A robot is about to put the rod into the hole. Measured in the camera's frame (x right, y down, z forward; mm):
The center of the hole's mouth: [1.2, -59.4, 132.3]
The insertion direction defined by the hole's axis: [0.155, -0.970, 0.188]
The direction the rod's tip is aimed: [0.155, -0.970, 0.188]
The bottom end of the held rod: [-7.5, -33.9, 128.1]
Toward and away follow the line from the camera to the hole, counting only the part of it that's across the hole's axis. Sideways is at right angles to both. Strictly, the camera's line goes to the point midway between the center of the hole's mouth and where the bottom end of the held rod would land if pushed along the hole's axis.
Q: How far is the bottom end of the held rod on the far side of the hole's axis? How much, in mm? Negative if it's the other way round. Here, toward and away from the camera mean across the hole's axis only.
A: +1.2

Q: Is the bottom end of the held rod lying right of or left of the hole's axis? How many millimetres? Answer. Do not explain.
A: 4.5 mm left

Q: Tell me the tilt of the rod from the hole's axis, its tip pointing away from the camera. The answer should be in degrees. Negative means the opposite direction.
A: 0
